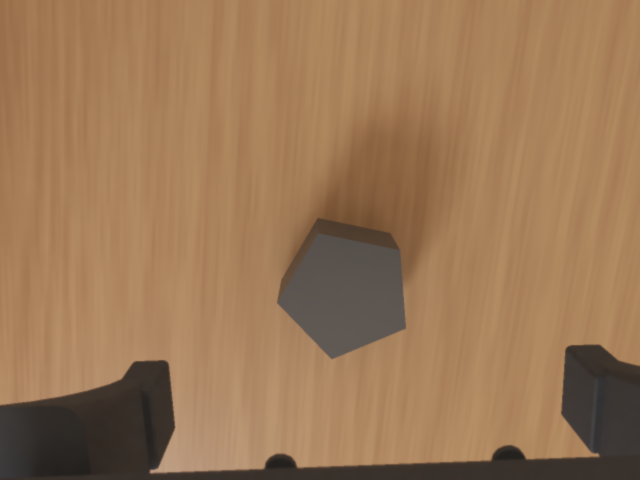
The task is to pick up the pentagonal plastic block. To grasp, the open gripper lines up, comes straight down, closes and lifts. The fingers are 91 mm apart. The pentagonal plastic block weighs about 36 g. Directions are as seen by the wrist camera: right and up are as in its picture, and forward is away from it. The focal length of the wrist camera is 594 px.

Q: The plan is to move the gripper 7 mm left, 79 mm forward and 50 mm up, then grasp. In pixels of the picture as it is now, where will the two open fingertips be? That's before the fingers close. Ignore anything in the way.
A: [207, 201] and [456, 192]

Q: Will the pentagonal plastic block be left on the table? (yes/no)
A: yes

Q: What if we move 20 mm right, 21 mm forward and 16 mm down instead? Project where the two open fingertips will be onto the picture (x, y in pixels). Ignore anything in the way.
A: [268, 433] and [607, 421]

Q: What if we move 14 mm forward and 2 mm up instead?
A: [185, 373] and [538, 360]

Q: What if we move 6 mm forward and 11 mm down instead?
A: [178, 435] and [551, 422]
